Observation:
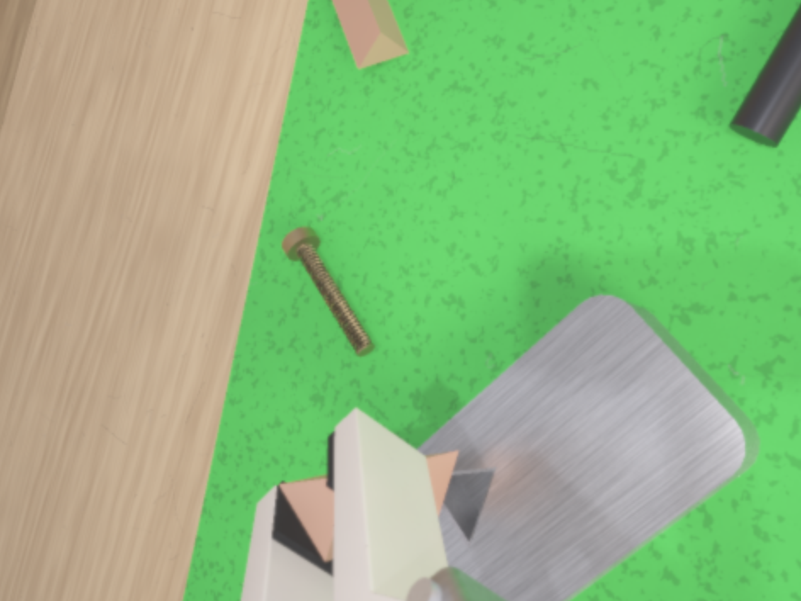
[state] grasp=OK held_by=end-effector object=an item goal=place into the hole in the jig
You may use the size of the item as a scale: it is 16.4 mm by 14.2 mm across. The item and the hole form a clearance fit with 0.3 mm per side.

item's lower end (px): x=430, y=475
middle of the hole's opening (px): x=461, y=497
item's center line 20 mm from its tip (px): x=388, y=487
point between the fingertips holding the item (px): x=340, y=481
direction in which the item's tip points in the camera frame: [0.54, 0.13, 0.83]
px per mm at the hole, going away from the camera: 3.8
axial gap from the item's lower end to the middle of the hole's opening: 8.5 mm
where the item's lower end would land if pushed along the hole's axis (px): x=447, y=473
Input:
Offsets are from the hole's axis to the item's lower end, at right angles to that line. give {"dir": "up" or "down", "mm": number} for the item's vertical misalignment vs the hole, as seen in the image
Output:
{"dir": "up", "mm": 5.7}
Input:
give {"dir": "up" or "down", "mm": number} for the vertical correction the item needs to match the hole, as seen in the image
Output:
{"dir": "down", "mm": 5.7}
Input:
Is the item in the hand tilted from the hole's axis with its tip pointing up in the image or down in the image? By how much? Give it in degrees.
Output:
3° up
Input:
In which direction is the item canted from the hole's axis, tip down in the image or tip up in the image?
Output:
up
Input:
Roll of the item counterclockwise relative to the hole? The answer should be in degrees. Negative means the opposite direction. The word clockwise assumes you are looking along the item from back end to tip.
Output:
+1
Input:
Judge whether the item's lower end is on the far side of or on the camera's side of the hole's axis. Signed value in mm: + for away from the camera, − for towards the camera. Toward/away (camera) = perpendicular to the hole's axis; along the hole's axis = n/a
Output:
+2.3
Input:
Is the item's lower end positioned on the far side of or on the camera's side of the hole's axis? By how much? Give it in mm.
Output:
2.3 mm to the far side
